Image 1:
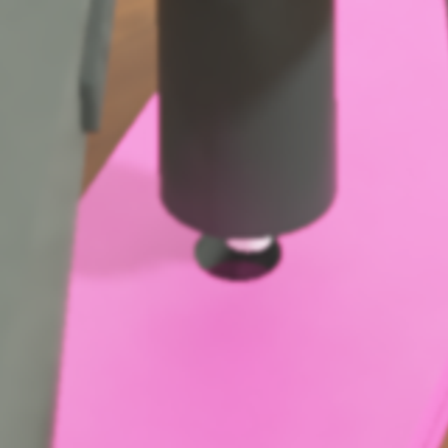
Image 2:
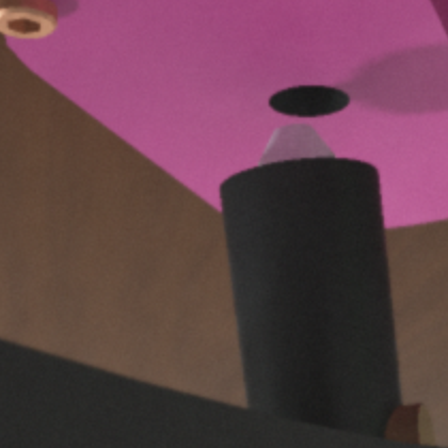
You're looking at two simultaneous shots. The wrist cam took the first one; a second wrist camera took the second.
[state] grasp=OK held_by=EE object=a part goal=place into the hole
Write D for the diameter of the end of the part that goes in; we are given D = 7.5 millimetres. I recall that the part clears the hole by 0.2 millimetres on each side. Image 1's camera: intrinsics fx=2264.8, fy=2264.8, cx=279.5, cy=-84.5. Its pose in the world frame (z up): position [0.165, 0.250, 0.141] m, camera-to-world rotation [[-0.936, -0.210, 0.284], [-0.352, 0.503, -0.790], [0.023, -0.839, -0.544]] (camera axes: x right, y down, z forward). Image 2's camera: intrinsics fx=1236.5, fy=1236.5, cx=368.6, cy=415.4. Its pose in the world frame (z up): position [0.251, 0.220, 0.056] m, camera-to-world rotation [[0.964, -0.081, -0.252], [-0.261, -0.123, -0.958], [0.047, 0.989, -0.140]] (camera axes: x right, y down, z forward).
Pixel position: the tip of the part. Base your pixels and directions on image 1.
(248, 236)
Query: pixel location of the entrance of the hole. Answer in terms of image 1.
(238, 252)
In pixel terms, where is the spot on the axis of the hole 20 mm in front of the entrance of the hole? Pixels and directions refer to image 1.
(241, 66)
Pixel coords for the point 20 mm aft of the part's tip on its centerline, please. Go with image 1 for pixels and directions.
(246, 34)
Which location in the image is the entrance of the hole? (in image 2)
(309, 101)
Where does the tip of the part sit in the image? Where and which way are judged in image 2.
(293, 130)
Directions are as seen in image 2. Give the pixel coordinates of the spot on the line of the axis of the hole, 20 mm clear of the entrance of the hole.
(317, 305)
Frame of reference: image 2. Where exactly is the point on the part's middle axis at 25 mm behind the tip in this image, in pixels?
(323, 390)
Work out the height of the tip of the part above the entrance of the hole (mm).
3.1 mm
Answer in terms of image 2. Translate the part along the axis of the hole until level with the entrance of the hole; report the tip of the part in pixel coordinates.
(292, 99)
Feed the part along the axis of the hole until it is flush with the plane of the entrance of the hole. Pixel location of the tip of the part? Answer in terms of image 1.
(247, 264)
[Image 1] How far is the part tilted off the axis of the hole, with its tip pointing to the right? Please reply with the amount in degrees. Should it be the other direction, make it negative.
1
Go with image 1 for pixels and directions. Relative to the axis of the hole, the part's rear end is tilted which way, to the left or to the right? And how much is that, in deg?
left, 1°
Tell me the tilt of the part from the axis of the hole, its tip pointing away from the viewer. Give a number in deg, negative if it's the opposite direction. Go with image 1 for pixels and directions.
-5
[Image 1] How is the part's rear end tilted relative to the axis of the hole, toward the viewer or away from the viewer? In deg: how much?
away, 5°
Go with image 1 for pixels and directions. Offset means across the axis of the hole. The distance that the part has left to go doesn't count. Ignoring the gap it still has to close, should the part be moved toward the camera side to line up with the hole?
No
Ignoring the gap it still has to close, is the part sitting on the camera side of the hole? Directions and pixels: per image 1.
Yes
